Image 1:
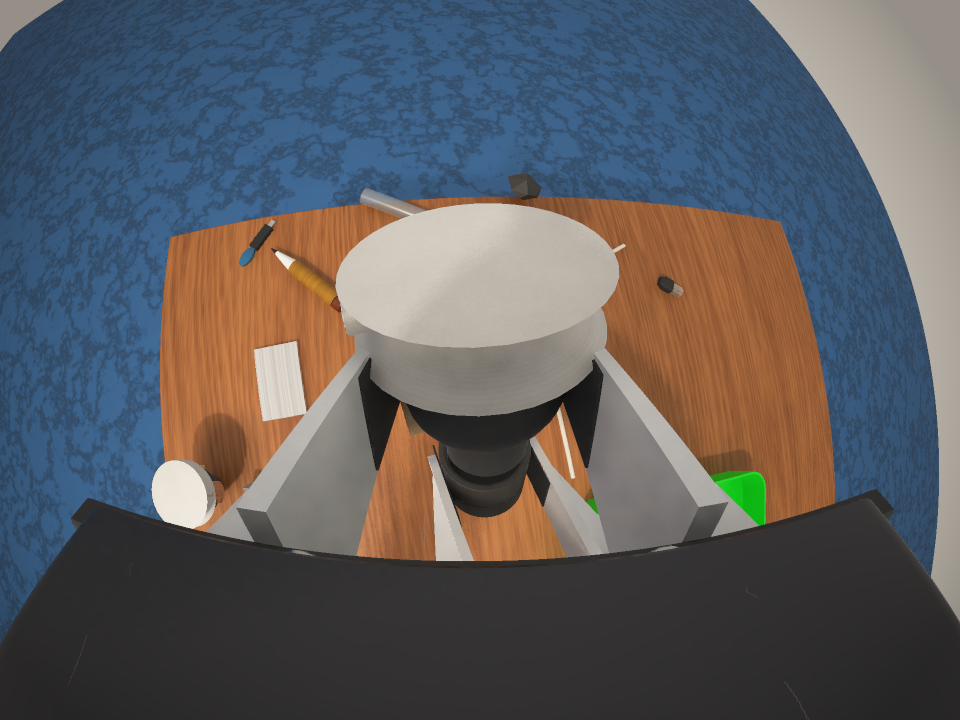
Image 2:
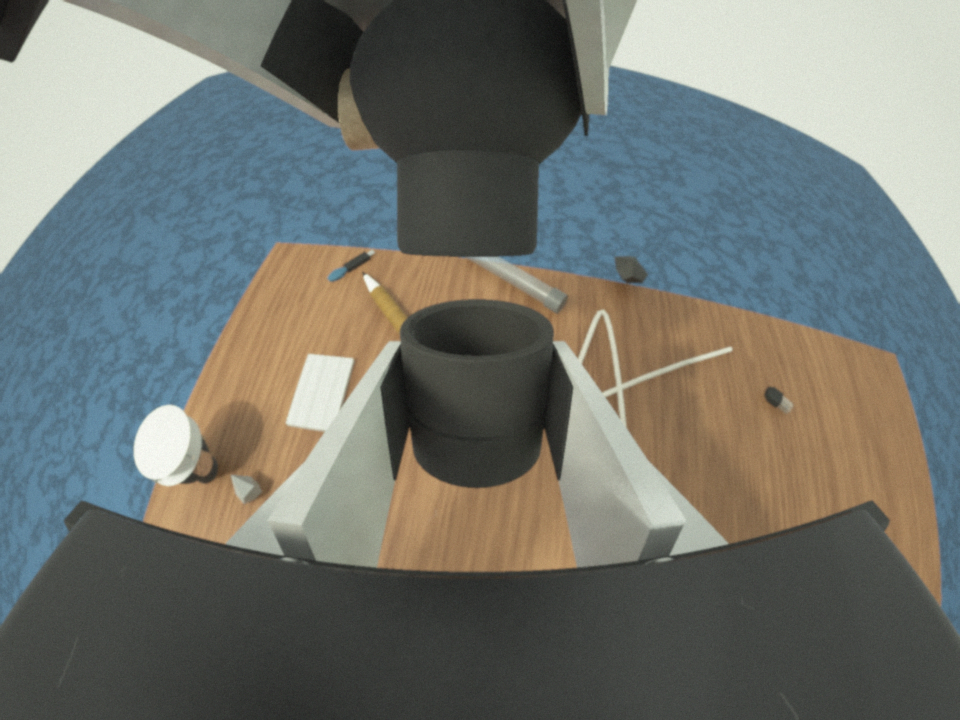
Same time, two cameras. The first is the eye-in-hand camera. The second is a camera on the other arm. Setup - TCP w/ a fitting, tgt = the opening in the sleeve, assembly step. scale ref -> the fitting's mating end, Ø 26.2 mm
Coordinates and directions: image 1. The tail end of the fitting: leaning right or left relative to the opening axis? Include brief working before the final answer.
Leading end at (486, 443)
50 mm back along its center line: (479, 317)
If it were straight, that would be at (488, 338)
The difference has a component of 8.6 px left
At about 4.5 px/mm, that's 8.6 / 4.5 = 1.9 mm
Its tail end leans asin(1.9 / 50) = 2° that way, so its leading end points right
So: Left
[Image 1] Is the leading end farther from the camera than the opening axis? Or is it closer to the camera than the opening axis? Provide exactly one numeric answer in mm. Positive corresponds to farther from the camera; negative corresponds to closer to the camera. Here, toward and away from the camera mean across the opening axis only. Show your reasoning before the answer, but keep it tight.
Image 1: leading end at (486, 443), opening at (484, 447)
Image 2: leading end at (466, 250), opening at (476, 324)
Let g be the gap along the axis, d the offset away from image 1's camera, and s the offset to the right in image 1
s ≈ 0.7 mm
In image 1 it looks 1.5 mm out along the axis: 0.44 g + 0.9 d - 0.01 s = 1.5
In image 2 it looks 13.9 mm out along the axis: 0.92 g + 0.37 d - 0.14 s = 13.9
Solving: g = 18.1 mm, d = -7.2 mm
So: -7.2
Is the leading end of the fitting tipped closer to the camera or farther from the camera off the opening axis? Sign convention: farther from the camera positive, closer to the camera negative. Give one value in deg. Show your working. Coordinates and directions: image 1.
If it were straight, the fitting would be seen about 27° from end-on
It's seen about 35° from end-on
Its tail end leans 35 - 27 = 8° farther from the camera, so its leading end points closer to the camera
So: -8
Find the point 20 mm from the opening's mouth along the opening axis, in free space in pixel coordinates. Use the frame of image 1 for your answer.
(484, 420)
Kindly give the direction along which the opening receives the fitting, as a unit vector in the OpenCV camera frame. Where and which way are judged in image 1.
[0.02, 0.63, 0.78]
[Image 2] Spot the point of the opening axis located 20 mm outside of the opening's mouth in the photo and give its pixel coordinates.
(476, 234)
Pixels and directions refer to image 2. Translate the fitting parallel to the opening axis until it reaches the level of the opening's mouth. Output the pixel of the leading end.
(467, 337)
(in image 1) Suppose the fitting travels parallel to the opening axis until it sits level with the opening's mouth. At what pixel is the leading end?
(486, 465)
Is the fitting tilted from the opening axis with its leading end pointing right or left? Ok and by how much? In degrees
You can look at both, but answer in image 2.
Left, 1°
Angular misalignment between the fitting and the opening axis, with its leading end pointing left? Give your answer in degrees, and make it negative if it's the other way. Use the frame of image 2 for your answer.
1
